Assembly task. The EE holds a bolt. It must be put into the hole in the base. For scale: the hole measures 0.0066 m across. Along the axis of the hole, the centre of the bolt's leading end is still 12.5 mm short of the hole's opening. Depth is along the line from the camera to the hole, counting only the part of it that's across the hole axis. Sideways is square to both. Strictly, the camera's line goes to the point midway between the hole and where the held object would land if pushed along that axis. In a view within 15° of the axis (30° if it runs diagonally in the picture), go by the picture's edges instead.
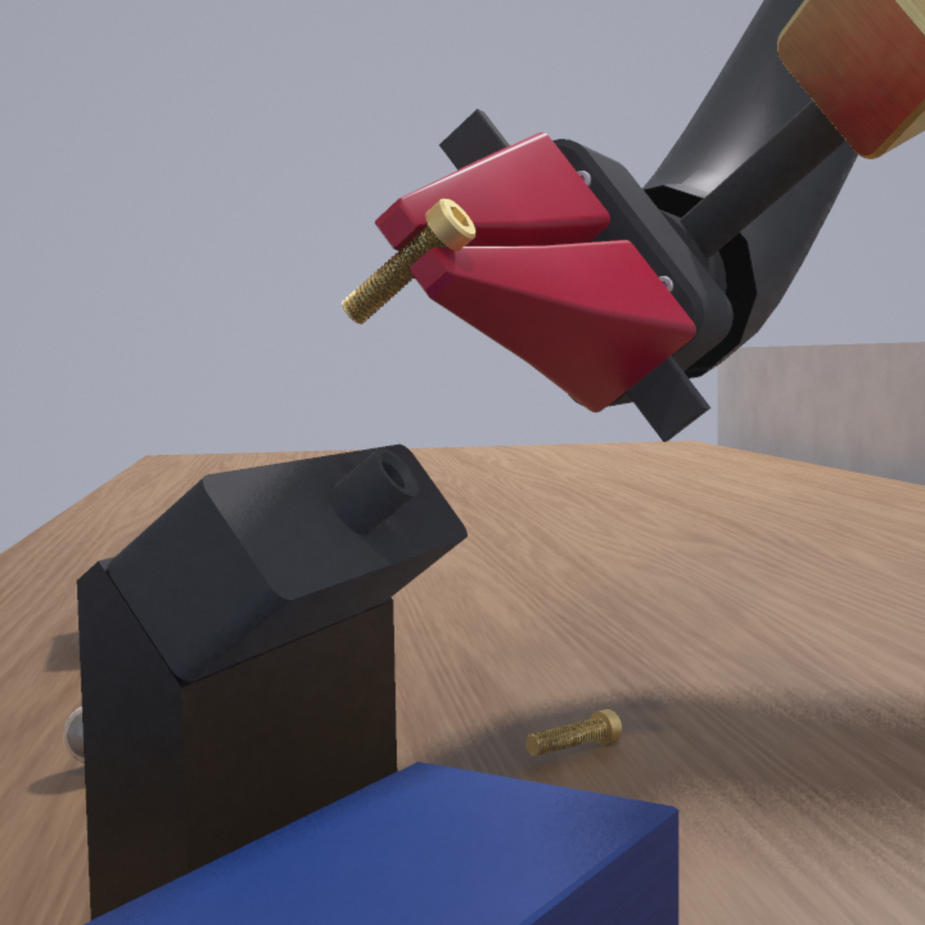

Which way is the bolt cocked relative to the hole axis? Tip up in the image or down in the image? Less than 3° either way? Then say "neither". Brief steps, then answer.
Tip at (352, 312)
20 mm back along its center line: (425, 247)
If it were straight, that would be at (427, 245)
The difference has a component of 1.1 px down in the image
At about 5.39 px/mm, that's 1.1 / 5.39 = 0.2 mm
Its rear end leans asin(0.2 / 20) = 1° that way, so its tip points up in the image
Answer: neither

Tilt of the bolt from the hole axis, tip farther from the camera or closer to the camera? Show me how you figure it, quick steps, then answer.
Tip at (352, 312)
20 mm back along its center line: (425, 247)
If it were straight, that would be at (427, 245)
The difference has a component of 2.1 px closer to the camera
At about 1.46 px/mm, that's 2.1 / 1.46 = 1.4 mm
Its rear end leans asin(1.4 / 20) = 4° that way, so its tip points farther from the camera
Answer: Farther
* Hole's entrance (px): (397, 471)
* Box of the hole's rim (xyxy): [385, 458, 409, 485]
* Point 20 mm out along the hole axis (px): (472, 408)
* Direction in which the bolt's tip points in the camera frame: [-0.71, 0.56, 0.41]
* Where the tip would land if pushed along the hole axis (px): (308, 353)
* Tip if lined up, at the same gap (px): (443, 432)
